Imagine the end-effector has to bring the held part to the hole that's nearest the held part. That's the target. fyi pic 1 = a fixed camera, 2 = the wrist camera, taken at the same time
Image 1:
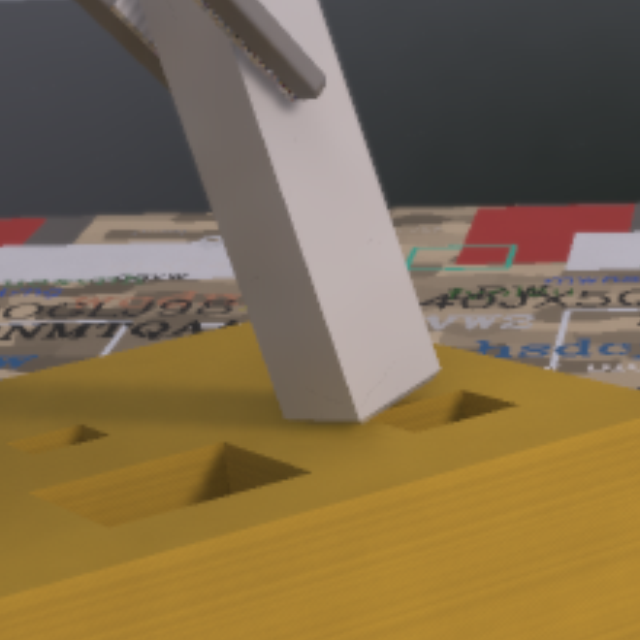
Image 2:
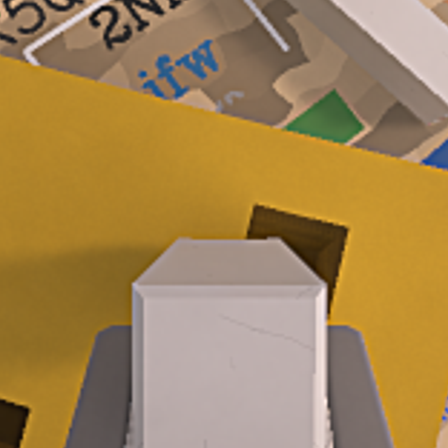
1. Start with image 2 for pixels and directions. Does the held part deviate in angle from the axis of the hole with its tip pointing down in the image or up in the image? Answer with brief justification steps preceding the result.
Tip at [229, 288]
50 mm back along its center line: [229, 328]
If it were straight, that would be at [249, 256]
The difference has a component of 71.8 px down in the image
At about 7.25 px/mm, that's 71.8 / 7.25 = 9.9 mm
Its tail end leans asin(9.9 / 50) = 11° that way, so its tip points up in the image
Answer: up
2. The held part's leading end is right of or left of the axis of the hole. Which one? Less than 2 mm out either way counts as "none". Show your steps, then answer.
Tip at [229, 288], hole at [290, 262]
Gap along the axis ≈ 2.2 mm
Pushed straight in, it lands at [228, 289]
Its miss has a component of 62.2 px left
Scale that way ≈ 5.16 px/mm
Offset = 62.2 / 5.16 = 12.1 mm
Answer: left
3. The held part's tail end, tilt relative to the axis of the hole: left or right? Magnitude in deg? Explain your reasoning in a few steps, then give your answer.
Tip at [229, 288]
50 mm back along its center line: [229, 328]
If it were straight, that would be at [249, 256]
The difference has a component of 19.5 px left
At about 7.4 px/mm, that's 19.5 / 7.4 = 2.6 mm
Its tail end leans asin(2.6 / 50) = 3° that way, so its tip points right
Answer: left, 3°
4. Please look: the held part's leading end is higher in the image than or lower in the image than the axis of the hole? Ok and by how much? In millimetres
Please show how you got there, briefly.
Tip at [229, 288], hole at [290, 262]
Gap along the axis ≈ 2.2 mm
Pushed straight in, it lands at [228, 289]
Its miss has a component of 26.3 px down in the image
Scale that way ≈ 5.06 px/mm
Offset = 26.3 / 5.06 = 5.2 mm
Answer: lower, 5.2 mm
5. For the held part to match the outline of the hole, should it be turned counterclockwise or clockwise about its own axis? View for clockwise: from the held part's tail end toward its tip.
clockwise
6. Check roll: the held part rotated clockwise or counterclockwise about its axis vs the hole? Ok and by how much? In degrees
counterclockwise, 15°
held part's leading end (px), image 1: [364, 400]
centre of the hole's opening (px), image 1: [439, 410]
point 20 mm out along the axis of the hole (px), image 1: [423, 291]
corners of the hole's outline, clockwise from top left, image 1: [359, 416], [461, 389], [519, 404], [415, 433]
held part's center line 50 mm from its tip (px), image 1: [269, 119]
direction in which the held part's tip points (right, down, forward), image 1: [0.29, 0.94, 0.19]
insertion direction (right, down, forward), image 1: [0.12, 0.99, 0.08]
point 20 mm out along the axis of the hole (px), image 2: [304, 249]
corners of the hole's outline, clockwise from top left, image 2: [254, 203], [349, 227], [327, 321], [230, 298]
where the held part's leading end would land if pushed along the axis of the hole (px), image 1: [366, 413]
